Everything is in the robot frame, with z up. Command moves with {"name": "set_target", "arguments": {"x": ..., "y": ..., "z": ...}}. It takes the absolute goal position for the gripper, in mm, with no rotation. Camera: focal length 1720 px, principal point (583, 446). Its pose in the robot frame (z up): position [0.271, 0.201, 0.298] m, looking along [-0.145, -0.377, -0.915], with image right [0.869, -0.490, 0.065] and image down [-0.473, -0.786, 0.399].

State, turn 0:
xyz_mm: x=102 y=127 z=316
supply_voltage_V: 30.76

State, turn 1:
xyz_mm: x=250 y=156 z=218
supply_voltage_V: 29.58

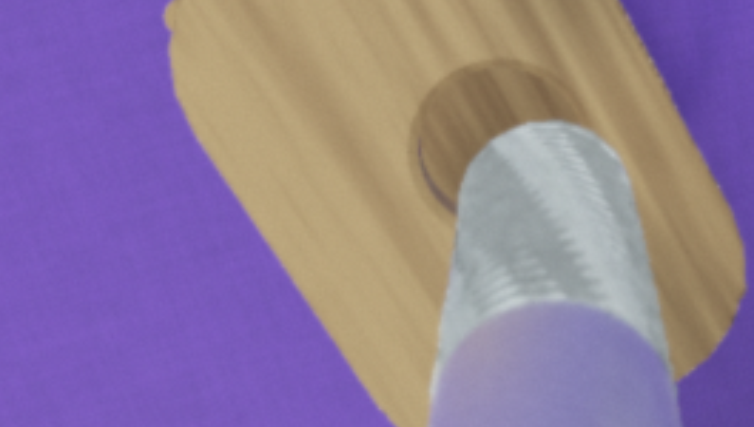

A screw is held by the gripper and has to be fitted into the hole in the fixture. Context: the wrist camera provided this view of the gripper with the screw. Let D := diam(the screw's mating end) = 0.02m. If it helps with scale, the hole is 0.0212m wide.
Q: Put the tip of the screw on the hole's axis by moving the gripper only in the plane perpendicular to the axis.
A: {"name": "set_target", "arguments": {"x": 246, "y": 157, "z": 218}}
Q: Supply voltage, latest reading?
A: 29.58 V
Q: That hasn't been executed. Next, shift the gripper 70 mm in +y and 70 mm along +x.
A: {"name": "set_target", "arguments": {"x": 320, "y": 226, "z": 218}}
